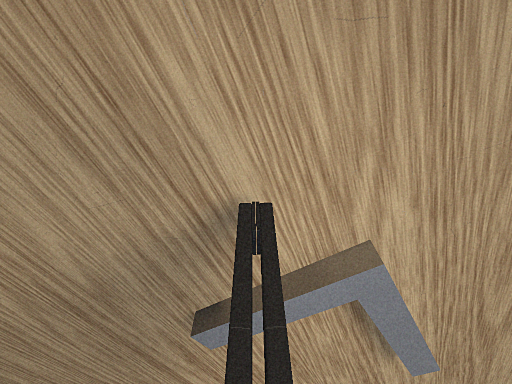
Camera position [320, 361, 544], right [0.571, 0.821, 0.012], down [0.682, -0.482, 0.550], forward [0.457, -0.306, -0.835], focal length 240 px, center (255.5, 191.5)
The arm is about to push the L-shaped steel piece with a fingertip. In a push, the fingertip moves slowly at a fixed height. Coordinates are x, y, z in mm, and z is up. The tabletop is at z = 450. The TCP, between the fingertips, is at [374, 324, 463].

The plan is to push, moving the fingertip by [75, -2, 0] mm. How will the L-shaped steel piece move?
It slides along with almost no turn.

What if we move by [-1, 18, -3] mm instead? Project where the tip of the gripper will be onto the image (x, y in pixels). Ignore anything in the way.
[289, 187]

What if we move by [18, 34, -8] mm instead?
[339, 194]
